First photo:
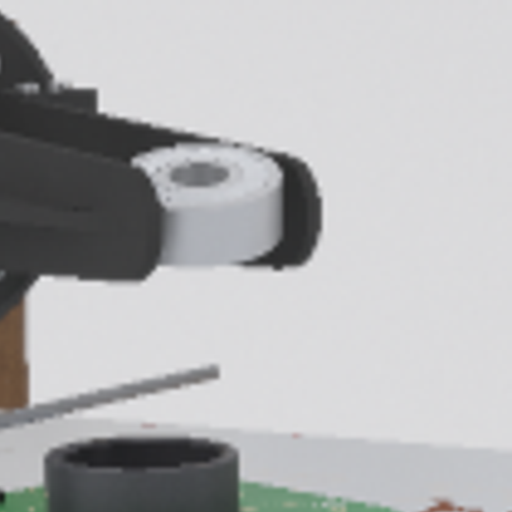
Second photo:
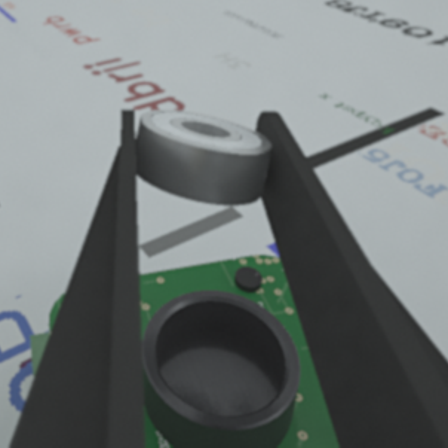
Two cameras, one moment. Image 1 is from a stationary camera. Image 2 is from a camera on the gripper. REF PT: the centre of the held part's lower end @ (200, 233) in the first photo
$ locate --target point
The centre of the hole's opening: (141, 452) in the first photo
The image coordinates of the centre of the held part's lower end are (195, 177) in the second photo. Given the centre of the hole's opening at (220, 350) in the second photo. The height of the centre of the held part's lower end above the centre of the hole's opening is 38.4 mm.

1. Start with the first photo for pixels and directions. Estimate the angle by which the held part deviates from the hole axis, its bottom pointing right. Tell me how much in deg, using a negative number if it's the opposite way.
+1
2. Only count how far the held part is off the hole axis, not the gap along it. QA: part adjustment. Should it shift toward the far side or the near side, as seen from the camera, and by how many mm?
Far side, 5 mm
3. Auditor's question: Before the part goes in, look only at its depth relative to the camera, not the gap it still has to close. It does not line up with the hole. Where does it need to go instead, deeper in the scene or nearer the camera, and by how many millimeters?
Deeper in the scene, 5 mm
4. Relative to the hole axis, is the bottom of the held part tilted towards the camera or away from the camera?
away
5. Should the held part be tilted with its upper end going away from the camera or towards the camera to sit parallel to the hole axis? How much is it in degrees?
away, 19°
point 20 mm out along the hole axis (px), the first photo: (139, 338)
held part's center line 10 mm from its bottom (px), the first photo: (199, 178)
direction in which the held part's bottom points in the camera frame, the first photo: [0.05, 0.85, 0.52]
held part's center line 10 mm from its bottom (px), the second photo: (205, 131)
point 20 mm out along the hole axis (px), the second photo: (227, 280)
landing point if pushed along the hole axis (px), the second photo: (186, 312)
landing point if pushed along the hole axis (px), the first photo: (203, 457)
